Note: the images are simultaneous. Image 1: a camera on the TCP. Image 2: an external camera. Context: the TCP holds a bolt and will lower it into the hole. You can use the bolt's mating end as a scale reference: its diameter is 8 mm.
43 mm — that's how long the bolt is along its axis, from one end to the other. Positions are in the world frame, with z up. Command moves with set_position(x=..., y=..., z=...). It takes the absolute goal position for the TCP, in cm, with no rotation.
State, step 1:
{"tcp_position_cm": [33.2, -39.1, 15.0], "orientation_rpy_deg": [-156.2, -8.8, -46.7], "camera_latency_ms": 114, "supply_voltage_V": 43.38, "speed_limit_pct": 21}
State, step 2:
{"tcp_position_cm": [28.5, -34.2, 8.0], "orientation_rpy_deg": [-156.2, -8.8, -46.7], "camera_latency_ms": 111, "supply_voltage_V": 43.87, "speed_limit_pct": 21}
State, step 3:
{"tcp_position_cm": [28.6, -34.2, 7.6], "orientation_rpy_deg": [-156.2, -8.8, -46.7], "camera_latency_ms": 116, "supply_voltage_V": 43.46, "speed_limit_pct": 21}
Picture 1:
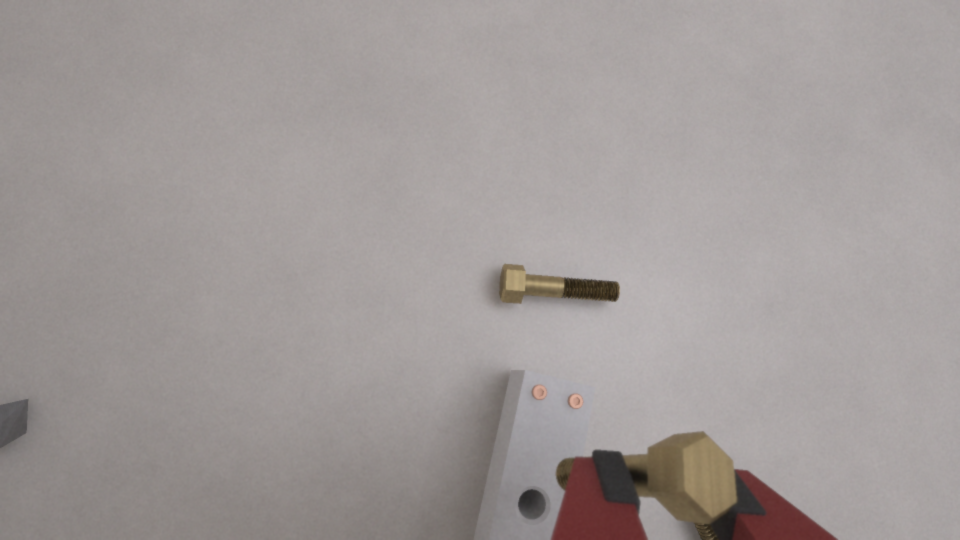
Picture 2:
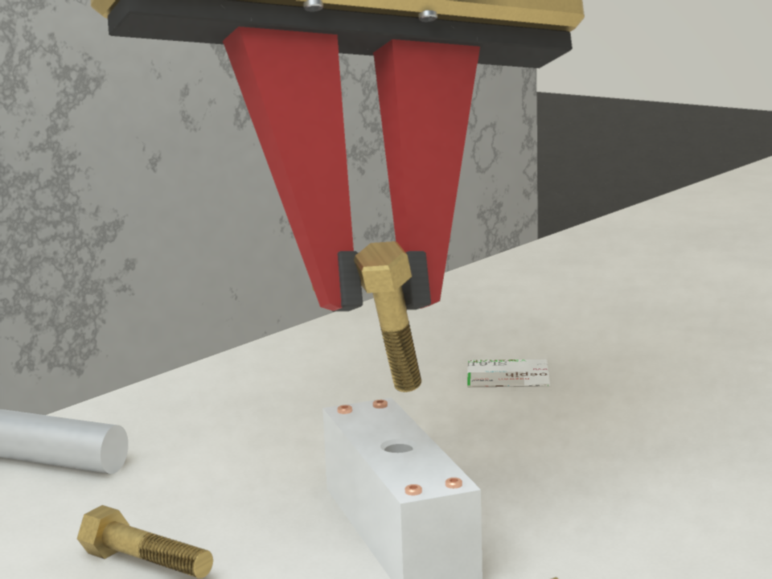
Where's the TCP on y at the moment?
-34.2
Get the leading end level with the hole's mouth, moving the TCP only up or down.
set_position(x=28.6, y=-34.2, z=5.2)
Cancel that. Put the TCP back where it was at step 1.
set_position(x=33.2, y=-39.1, z=15.0)
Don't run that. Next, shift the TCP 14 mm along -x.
set_position(x=27.2, y=-34.2, z=7.6)
